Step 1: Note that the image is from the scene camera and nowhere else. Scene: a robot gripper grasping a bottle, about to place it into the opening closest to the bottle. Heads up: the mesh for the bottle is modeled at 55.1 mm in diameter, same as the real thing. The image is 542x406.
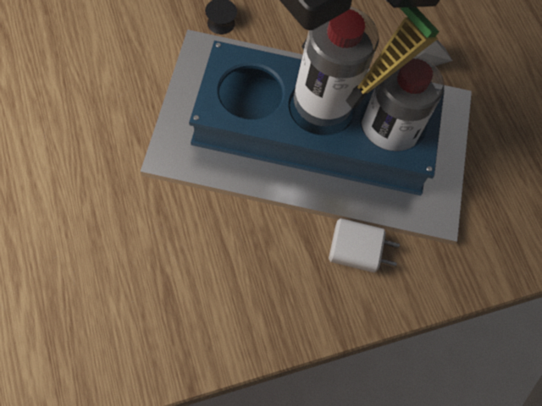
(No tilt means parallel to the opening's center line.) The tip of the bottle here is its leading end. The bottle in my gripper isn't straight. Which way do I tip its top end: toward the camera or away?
Away from the camera.
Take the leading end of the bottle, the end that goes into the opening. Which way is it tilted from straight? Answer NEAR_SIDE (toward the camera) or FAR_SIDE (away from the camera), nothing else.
FAR_SIDE
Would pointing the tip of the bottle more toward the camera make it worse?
No
